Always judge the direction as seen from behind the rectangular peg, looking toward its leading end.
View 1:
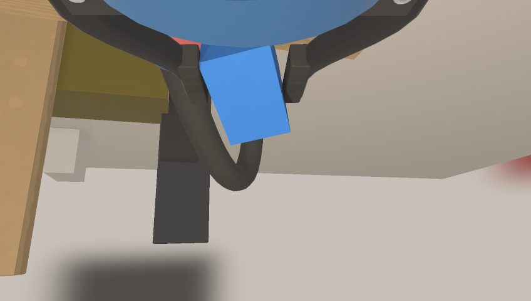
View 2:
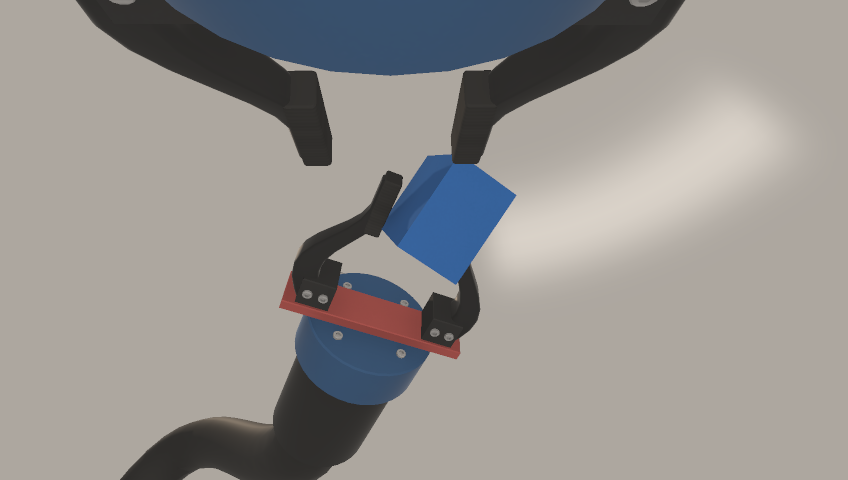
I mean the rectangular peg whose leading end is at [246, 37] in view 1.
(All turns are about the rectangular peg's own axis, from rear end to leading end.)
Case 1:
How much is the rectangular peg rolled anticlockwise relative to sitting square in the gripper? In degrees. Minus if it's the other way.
+14.6

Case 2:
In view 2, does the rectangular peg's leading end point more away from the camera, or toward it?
Toward
